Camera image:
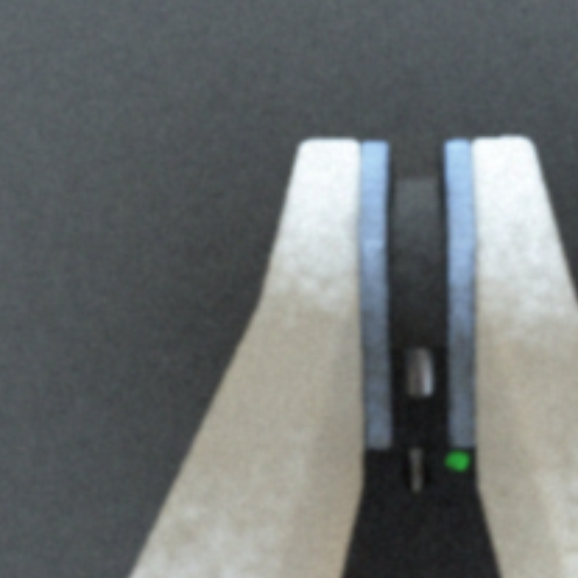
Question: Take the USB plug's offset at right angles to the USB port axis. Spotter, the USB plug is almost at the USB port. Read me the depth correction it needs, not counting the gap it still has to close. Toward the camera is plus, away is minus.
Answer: +0.9 mm
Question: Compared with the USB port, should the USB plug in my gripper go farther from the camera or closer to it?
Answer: It should go closer to the camera.
